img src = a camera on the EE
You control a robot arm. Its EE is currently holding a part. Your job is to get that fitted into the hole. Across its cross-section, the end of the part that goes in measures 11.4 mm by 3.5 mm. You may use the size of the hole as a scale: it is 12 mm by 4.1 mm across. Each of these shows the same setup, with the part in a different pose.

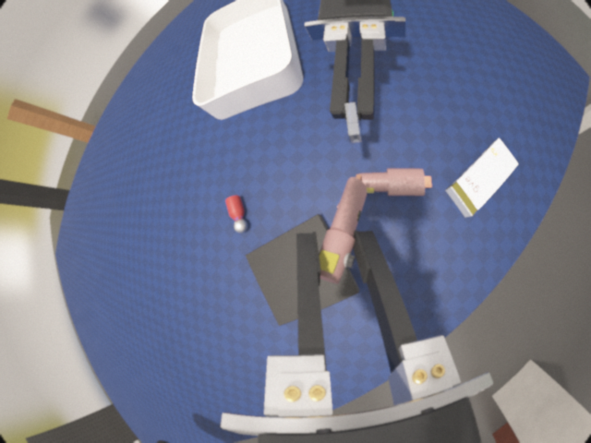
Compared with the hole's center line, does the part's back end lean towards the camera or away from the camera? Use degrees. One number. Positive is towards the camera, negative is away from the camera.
22

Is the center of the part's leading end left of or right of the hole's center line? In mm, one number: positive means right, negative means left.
1
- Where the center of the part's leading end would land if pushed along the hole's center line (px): (356, 140)

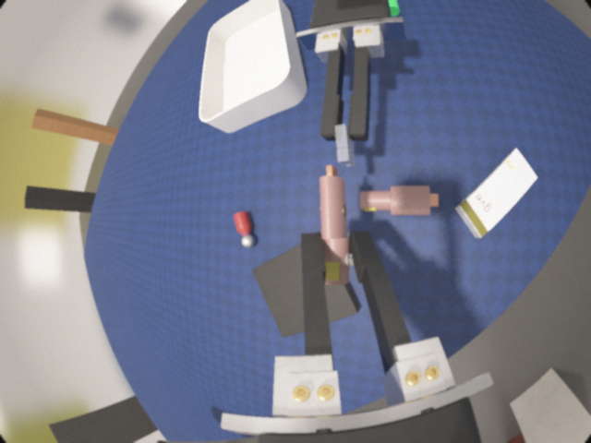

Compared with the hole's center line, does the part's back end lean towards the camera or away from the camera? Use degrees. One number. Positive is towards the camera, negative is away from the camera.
-1

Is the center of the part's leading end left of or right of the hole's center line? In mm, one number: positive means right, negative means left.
-10

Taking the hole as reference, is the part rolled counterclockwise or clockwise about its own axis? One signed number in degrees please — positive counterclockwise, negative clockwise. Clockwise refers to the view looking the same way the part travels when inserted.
0
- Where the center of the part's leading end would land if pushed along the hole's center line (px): (331, 160)

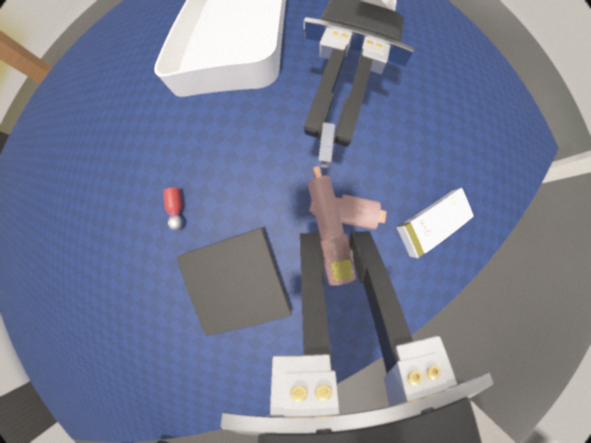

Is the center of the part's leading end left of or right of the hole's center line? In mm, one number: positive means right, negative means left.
-5

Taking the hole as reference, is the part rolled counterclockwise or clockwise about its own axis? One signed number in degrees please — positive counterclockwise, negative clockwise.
-2
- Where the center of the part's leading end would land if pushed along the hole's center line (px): (316, 162)

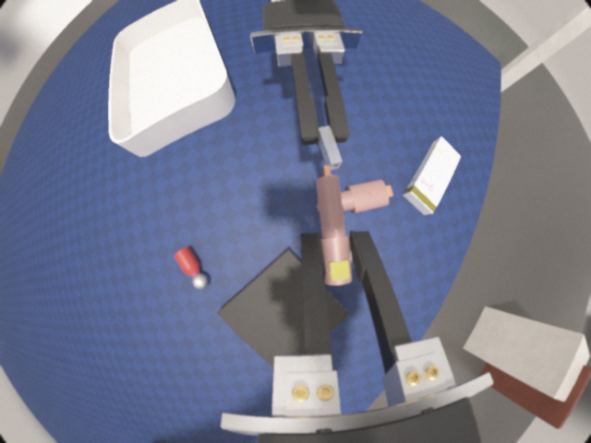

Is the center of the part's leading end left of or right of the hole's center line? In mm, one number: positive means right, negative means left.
-6

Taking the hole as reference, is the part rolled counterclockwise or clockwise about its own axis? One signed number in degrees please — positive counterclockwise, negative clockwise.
0
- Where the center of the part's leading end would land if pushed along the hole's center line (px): (325, 167)

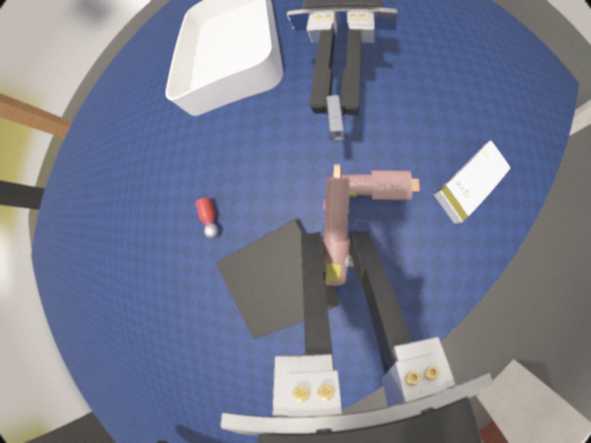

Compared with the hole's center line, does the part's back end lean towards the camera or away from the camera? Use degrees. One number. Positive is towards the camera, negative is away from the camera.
-9

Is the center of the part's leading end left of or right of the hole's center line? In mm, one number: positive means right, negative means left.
-1

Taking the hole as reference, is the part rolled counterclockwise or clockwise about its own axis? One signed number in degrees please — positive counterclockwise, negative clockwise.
2
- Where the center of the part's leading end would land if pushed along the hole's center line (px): (335, 135)

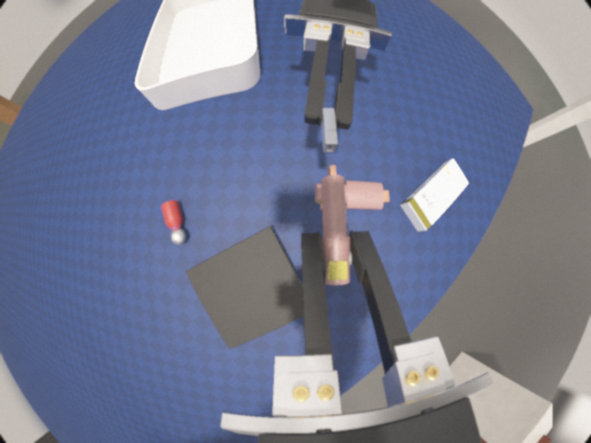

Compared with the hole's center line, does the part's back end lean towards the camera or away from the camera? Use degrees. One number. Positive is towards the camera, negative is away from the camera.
0

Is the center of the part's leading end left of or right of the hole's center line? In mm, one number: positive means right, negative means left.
0
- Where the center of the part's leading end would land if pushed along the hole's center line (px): (330, 148)

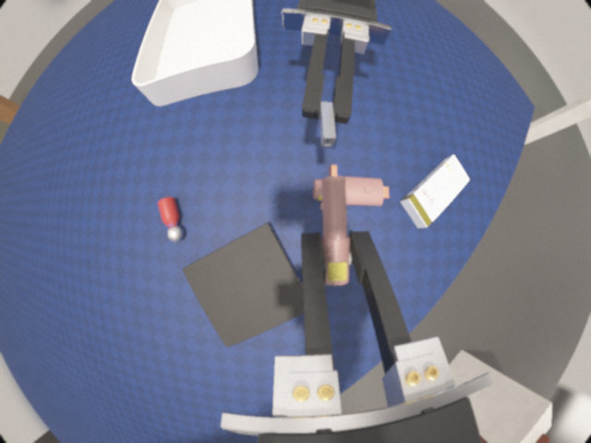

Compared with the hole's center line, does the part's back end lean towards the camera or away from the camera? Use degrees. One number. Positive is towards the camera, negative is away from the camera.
-4

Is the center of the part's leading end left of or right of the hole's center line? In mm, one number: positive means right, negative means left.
2

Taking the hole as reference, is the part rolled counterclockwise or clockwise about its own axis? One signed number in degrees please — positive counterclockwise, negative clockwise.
0
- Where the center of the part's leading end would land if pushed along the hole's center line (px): (330, 143)

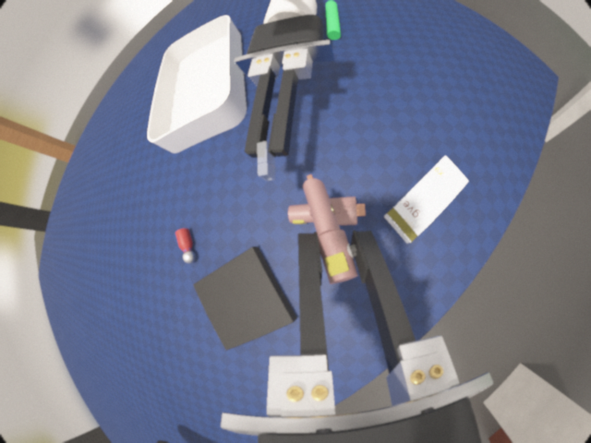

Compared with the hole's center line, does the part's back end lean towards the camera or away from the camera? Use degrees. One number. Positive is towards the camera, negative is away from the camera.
16

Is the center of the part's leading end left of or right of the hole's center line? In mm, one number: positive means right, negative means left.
32
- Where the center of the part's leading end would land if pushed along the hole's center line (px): (310, 171)
